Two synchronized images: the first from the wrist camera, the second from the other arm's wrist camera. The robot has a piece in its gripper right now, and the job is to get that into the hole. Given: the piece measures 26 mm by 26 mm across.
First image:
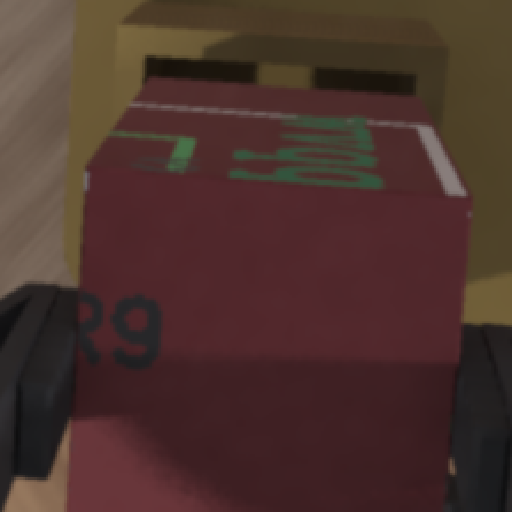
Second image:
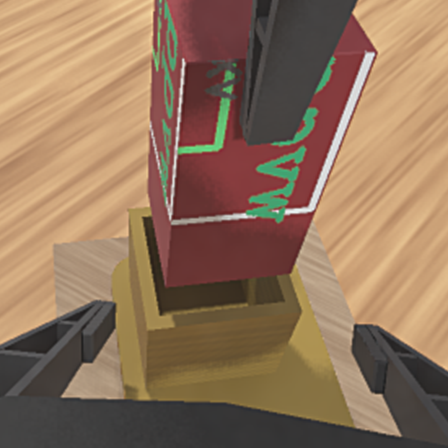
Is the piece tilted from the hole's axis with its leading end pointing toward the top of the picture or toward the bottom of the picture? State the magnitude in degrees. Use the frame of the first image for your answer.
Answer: 0 deg
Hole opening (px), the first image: x=269, y=197
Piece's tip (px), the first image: x=273, y=218
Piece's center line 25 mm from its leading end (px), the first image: x=269, y=276
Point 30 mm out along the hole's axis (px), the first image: x=263, y=263
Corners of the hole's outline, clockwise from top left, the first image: x=144, y=55, x=416, y=74, x=394, y=340, x=128, y=315
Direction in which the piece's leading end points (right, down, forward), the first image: [0.15, -0.12, 0.98]
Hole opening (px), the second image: x=209, y=257
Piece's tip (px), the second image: x=215, y=231
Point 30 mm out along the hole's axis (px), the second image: x=226, y=164
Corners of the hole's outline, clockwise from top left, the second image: x=141, y=216, x=253, y=206, x=285, y=301, x=159, y=316
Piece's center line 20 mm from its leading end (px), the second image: x=227, y=165
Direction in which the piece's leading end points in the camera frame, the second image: [-0.03, 0.61, 0.79]
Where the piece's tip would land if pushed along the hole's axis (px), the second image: x=210, y=259
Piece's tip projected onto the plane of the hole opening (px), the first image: x=275, y=198
